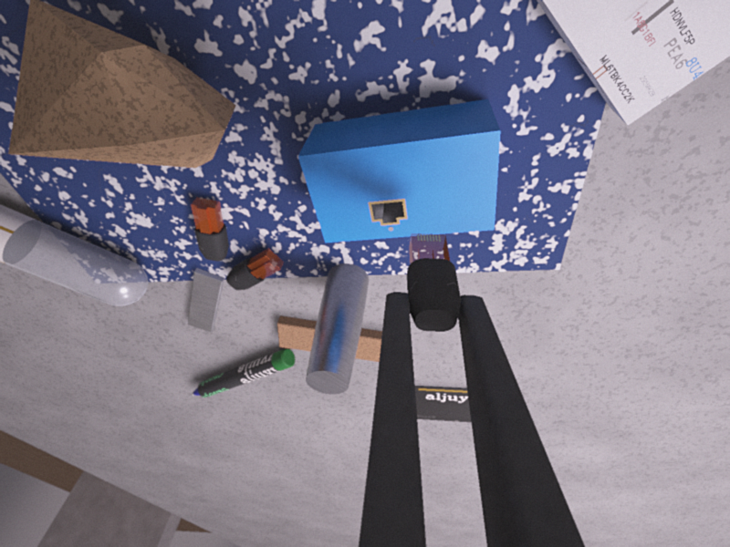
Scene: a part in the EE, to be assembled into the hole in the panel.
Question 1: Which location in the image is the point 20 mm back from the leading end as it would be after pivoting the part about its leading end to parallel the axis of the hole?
[427, 281]
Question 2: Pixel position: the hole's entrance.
[388, 210]
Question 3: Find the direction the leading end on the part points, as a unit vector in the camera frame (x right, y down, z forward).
[0.04, -0.71, 0.70]
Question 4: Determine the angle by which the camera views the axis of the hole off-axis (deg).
34
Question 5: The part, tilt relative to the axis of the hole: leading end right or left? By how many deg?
4° left
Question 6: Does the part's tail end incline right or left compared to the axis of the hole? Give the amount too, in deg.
4° right
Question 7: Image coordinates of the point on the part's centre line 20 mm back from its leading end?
[431, 283]
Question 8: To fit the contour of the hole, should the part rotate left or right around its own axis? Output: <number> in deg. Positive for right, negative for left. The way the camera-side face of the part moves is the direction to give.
-11
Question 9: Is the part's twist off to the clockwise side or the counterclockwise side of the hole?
clockwise
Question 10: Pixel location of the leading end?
[427, 240]
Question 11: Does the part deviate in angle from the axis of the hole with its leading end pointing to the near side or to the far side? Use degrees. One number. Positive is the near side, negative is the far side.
2
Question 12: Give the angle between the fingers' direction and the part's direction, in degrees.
0
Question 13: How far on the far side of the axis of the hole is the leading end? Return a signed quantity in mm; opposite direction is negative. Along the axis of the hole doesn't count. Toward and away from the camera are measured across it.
-3.0
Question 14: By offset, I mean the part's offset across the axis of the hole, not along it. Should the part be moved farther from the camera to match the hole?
Yes
